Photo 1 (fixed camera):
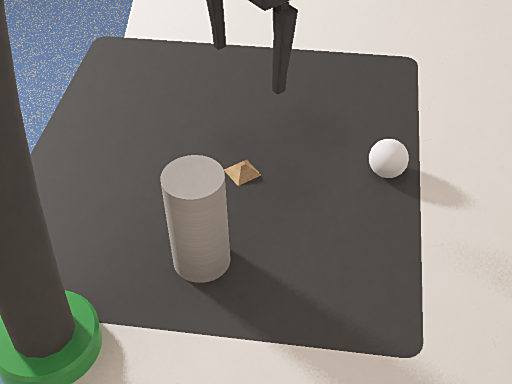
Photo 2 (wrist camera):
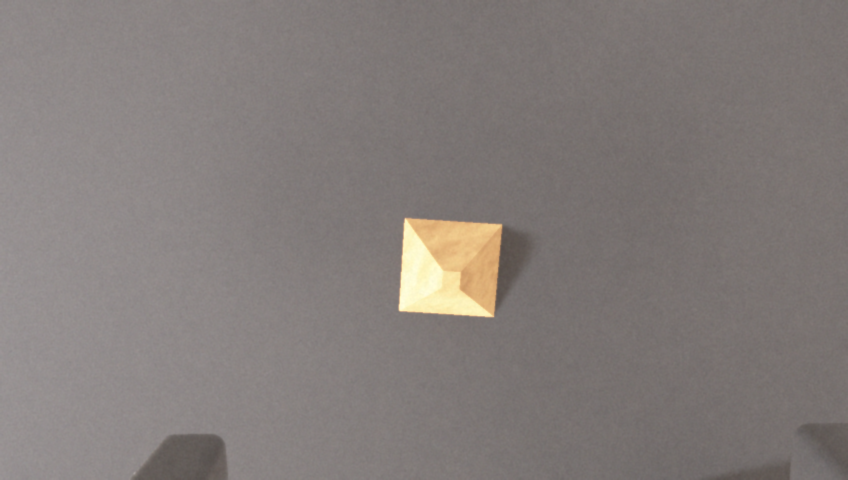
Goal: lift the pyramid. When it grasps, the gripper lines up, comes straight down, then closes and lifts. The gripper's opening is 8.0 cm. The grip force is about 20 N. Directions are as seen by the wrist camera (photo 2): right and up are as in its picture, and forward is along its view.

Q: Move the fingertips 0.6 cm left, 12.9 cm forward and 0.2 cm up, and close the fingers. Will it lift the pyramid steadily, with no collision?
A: No

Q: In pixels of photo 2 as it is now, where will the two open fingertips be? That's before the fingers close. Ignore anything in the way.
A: [311, 339] and [579, 334]

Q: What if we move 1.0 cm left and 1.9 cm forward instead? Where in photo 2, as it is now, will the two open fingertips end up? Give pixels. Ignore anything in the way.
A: [196, 434] and [681, 426]

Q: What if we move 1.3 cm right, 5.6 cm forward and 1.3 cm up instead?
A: [351, 332] and [733, 325]

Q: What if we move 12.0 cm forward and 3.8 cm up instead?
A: [327, 219] and [604, 214]

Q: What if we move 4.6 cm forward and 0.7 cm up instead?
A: [282, 369] and [687, 361]

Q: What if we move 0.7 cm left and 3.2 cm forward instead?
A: [233, 417] and [675, 409]

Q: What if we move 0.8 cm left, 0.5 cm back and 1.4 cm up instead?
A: [156, 374] and [745, 364]

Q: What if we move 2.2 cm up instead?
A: [227, 314] and [791, 304]
